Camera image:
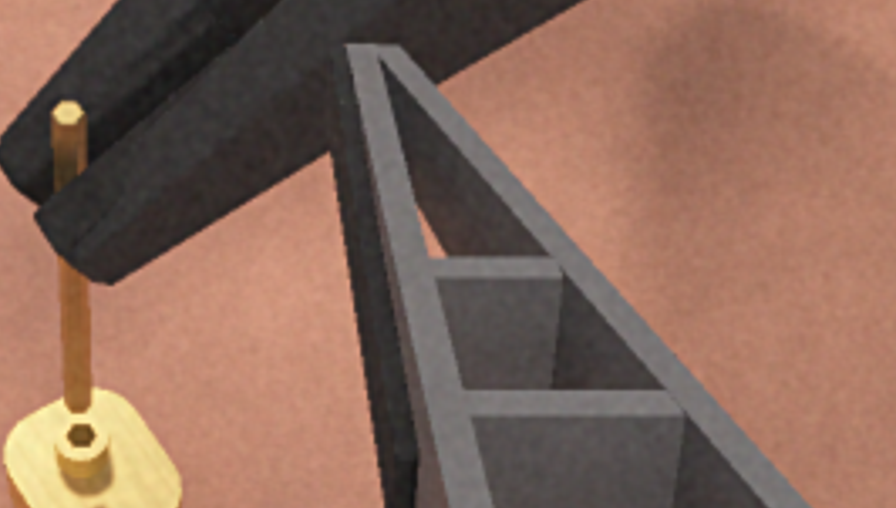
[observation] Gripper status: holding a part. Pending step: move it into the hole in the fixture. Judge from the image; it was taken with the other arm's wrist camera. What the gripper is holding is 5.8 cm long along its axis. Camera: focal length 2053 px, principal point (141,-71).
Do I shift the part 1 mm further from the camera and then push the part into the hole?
Not yet. Turn the part 2 deg anticlockwise, as seen from its top. Then make that move, and slide it straight in.
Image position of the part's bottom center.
(78,404)
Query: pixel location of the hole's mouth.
(81,435)
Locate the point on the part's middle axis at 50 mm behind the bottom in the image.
(69,160)
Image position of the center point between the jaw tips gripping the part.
(45,218)
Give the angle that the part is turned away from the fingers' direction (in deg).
60 deg
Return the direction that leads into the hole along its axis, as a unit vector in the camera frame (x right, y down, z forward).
[0.02, 0.71, 0.71]
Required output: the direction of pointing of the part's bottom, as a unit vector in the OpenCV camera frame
[0.00, 0.72, 0.70]
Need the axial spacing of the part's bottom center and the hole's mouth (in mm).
9 mm
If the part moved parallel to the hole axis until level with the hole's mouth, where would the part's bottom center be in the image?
(80,439)
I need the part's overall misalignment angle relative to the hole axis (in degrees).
1 deg
